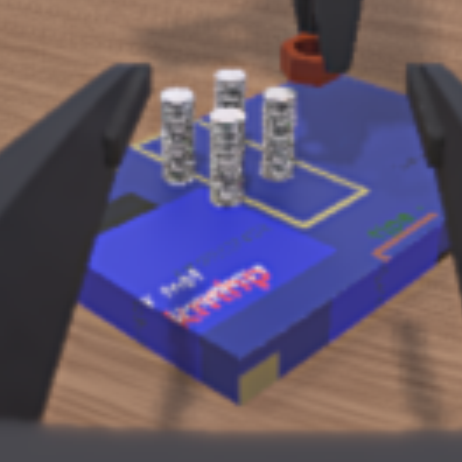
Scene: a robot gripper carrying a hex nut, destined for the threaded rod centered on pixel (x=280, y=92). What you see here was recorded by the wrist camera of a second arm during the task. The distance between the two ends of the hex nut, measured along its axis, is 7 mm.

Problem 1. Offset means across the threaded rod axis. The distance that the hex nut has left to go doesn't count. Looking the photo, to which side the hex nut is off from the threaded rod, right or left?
Right
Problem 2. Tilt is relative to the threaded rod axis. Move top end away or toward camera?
away
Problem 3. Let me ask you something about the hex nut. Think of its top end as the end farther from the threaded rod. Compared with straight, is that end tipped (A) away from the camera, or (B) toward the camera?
B
